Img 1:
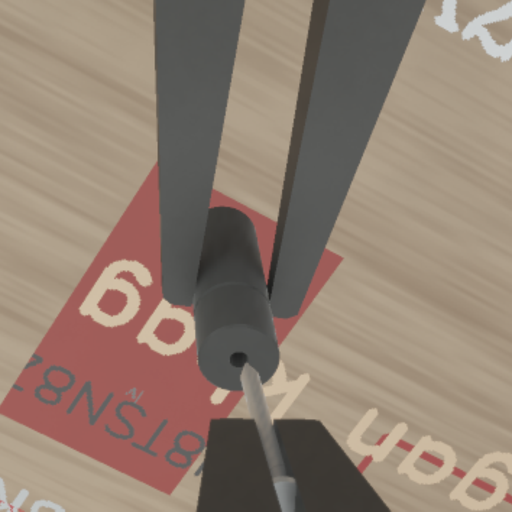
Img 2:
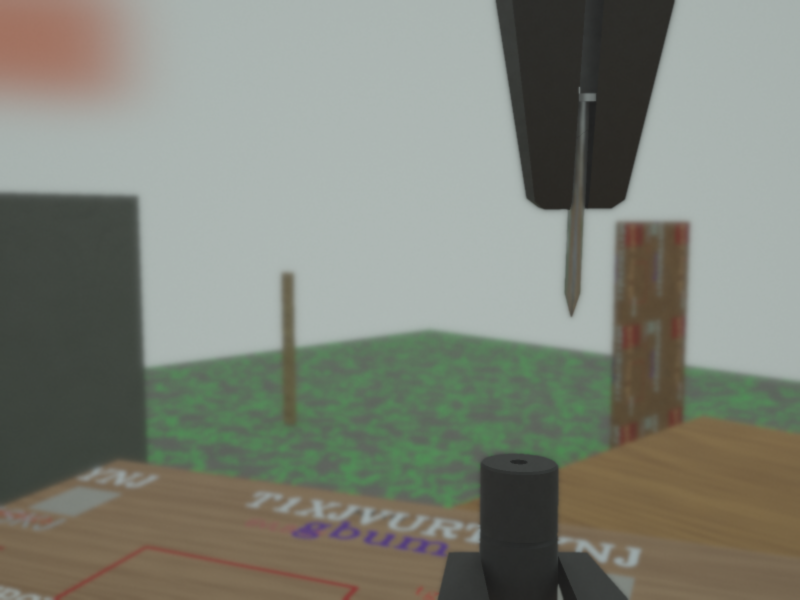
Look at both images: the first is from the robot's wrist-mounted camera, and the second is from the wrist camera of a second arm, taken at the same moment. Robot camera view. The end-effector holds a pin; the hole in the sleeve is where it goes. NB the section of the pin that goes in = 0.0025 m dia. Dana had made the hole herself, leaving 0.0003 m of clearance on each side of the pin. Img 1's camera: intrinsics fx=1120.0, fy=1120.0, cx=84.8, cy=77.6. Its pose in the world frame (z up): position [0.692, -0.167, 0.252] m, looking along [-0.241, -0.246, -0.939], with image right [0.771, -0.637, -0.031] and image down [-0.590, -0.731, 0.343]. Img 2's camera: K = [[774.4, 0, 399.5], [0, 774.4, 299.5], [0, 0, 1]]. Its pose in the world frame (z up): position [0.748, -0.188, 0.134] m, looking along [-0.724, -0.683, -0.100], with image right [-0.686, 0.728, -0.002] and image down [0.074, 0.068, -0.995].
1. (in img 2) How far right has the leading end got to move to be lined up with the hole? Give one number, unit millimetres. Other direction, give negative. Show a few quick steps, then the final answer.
Leading end at (571,317), hole at (519,461)
Gap along the axis ≈ 26.5 mm
Pushed straight in, it lands at (569,494)
Its miss has a component of 50.3 px right
Scale that way ≈ 6.29 px/mm
Offset = 50.3 / 6.29 = 8.0 mm
Answer: -8.0
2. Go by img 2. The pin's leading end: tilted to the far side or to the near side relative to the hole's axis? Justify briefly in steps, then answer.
If it were straight, the pin would be seen about 86° from end-on
It's seen about 77° from end-on
Its back end leans 86 - 77 = 9° to the near side, so its leading end points to the far side
Answer: Far side
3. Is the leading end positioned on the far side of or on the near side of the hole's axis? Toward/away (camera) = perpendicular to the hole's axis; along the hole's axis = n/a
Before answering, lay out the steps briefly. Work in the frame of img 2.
Img 2: leading end at (571,317), hole at (519,461)
Img 1: leading end at (246,363), hole at (238,359)
Let g be the gap along the axis, d the offset away from img 2's camera, and s the offset to the right in img 2
s ≈ 8.0 mm
In img 2 it looks 21.2 mm out along the axis: 0.97 g + 0.25 d - 0.01 s = 21.2
In img 1 it looks 0.7 mm out along the axis: 0.61 g + 0.71 d - 0.36 s = 0.7
Solving: g = 26.5 mm, d = -17.7 mm
Answer: Near side
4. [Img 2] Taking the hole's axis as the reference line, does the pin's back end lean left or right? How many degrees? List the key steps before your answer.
Leading end at (571,317)
30 mm back along its center line: (580,109)
If it were straight, that would be at (573,112)
The difference has a component of 5.5 px right
At about 7.18 px/mm, that's 5.5 / 7.18 = 0.8 mm
Its back end leans asin(0.8 / 30) = 2° that way, so its leading end points left
Answer: 2° right
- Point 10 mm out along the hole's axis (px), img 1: (244,399)
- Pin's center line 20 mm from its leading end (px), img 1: (267,443)
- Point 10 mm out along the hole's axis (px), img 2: (519,404)
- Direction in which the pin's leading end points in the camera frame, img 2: [0.01, 0.98, 0.22]
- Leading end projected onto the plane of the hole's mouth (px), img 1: (230,260)
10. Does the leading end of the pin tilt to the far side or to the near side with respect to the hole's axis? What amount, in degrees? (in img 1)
9° to the far side
